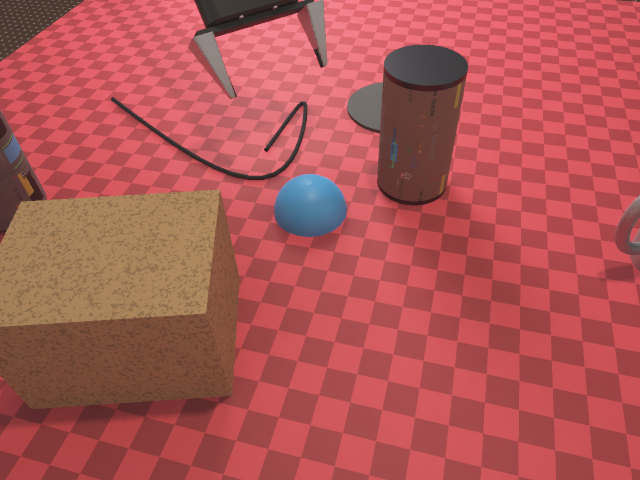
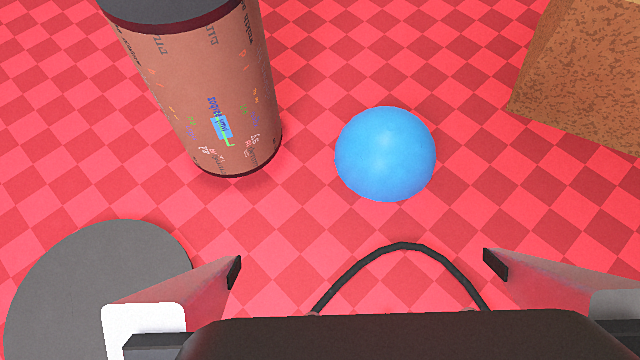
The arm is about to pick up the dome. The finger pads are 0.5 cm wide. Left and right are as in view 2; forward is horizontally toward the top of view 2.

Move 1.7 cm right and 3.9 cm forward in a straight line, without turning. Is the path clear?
Yes.
